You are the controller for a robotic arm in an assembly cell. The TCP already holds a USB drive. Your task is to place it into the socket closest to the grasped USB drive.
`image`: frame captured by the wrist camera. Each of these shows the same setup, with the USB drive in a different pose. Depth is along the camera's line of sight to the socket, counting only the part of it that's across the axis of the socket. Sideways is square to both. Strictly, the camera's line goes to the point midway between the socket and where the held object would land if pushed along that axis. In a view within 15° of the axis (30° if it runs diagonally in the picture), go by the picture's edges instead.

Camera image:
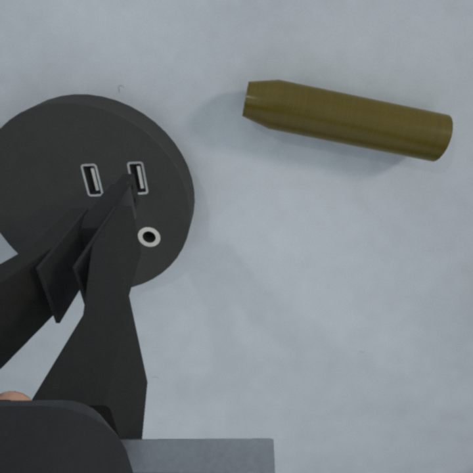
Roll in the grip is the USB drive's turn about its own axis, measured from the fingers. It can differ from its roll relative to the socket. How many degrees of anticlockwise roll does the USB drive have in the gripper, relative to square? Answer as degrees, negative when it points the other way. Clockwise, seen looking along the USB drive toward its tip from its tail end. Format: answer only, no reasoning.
0
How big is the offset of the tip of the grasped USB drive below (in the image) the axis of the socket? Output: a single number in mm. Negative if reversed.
0.0
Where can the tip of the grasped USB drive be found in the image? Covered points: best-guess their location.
(131, 188)
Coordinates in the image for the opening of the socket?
(137, 178)

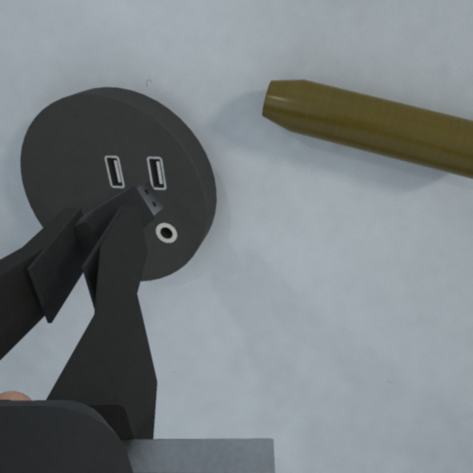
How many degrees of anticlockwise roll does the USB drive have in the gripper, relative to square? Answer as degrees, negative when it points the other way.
27
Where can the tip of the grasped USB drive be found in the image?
(152, 195)
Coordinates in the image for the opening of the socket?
(156, 173)

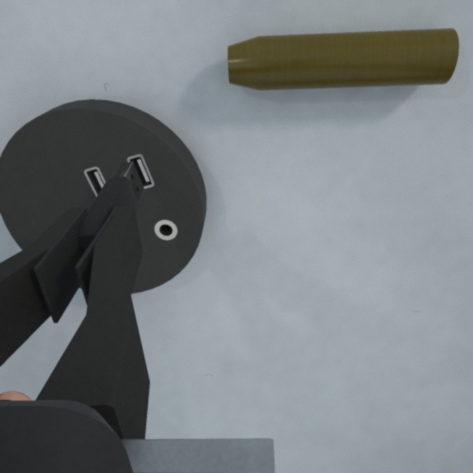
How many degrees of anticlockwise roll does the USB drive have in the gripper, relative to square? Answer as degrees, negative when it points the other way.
9
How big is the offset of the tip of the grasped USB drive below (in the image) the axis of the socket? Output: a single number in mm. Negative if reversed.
-2.2
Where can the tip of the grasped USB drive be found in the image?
(133, 176)
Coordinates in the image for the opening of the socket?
(140, 172)
